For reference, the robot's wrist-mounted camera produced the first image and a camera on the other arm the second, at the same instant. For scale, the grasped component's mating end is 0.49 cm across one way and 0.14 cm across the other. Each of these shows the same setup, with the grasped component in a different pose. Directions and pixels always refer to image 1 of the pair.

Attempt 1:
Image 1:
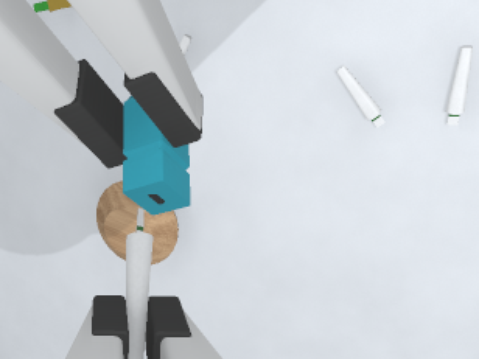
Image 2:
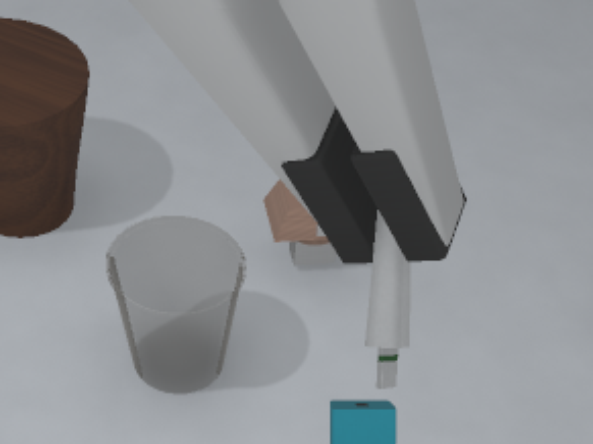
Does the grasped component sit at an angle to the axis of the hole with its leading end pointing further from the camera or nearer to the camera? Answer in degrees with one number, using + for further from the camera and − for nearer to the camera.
0
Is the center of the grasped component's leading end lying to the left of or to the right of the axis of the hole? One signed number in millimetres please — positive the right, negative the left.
-3.6
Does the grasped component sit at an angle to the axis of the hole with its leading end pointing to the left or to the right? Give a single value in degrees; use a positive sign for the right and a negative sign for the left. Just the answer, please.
2

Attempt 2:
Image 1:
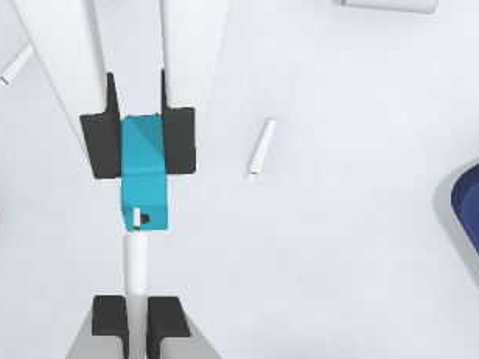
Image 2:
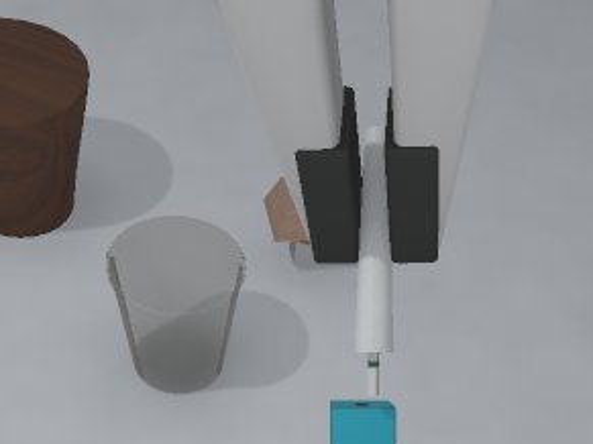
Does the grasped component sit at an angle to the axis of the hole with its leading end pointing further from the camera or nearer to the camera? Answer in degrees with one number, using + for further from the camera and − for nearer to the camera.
-1
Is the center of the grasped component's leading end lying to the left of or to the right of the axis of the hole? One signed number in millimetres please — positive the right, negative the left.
-1.9
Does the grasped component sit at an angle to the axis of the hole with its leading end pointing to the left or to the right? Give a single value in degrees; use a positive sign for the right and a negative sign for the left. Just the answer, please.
0

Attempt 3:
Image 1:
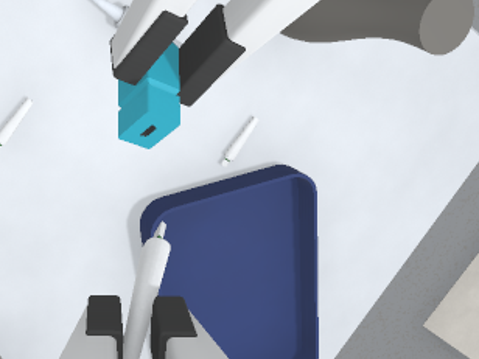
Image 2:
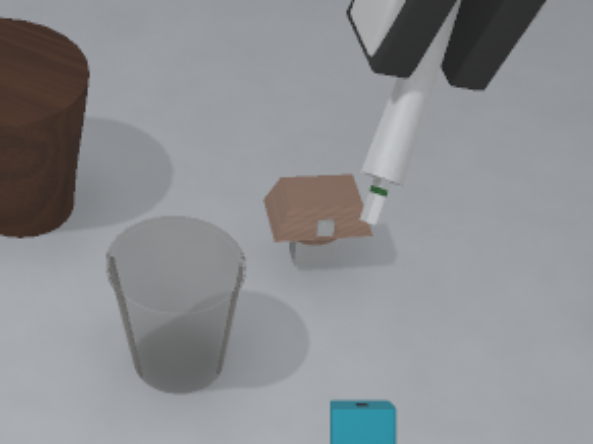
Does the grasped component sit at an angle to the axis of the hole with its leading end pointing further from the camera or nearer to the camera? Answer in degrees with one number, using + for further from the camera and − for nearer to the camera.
17
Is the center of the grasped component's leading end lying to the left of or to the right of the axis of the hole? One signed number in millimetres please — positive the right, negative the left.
2.5
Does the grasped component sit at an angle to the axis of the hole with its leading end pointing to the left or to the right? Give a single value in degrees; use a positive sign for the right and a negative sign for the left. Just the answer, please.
11
